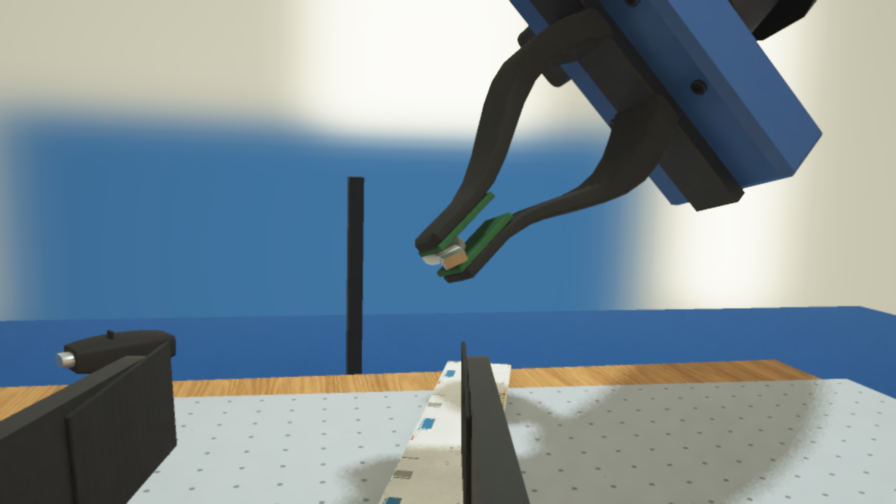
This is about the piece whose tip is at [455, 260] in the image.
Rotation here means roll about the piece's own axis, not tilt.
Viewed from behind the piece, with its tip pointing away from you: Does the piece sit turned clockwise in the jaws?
No
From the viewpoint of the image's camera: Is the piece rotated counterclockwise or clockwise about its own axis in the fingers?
Clockwise
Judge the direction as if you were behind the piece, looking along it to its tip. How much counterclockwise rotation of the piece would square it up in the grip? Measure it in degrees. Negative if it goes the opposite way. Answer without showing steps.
-18
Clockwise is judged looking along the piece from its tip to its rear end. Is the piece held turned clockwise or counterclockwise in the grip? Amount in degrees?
Clockwise, 18 deg
